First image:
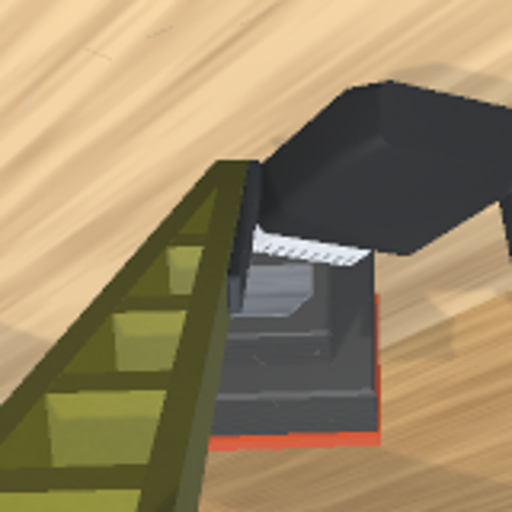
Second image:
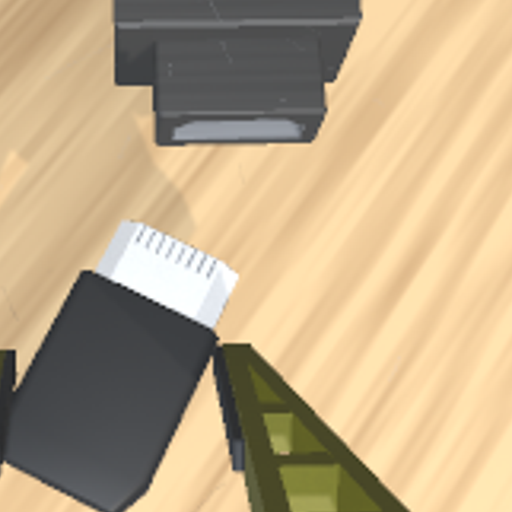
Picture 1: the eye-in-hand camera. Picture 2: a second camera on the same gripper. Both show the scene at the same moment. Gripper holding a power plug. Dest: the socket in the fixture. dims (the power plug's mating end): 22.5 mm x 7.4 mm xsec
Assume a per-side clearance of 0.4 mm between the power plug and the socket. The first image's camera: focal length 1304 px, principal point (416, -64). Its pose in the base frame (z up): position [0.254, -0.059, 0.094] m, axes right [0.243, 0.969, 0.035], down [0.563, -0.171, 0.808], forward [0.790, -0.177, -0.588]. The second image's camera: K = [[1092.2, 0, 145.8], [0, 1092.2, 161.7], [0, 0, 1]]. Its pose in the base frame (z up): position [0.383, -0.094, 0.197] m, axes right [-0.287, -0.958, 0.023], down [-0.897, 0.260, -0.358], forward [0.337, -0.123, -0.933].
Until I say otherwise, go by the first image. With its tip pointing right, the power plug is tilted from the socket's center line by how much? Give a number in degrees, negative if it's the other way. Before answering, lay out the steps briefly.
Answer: Tip at (302, 235)
30 mm back along its center line: (394, 167)
If it were straight, that would be at (289, 145)
The difference has a component of 99.2 px right
At about 7.41 px/mm, that's 99.2 / 7.41 = 13.4 mm
Its back end leans asin(13.4 / 30) = 27° that way, so its tip points left
Final answer: -27

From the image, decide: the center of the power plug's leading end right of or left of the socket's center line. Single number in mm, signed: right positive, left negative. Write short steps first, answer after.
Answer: Tip at (302, 235), socket at (239, 291)
Gap along the axis ≈ 22.3 mm
Pushed straight in, it lands at (309, 289)
Its miss has a component of 69.1 px right
Scale that way ≈ 6.08 px/mm
Offset = 69.1 / 6.08 = 11.4 mm
Final answer: 11.4

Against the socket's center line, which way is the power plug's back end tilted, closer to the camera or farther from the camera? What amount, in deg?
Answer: Closer, 10°
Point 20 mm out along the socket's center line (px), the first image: (227, 243)
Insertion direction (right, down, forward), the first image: [-0.01, 0.59, 0.81]
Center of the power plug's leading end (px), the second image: (180, 248)
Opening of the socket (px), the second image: (238, 129)
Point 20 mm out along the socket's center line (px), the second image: (245, 234)
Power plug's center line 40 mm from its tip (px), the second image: (73, 457)
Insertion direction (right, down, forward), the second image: [-0.03, -0.93, 0.36]
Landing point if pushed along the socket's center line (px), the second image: (175, 130)
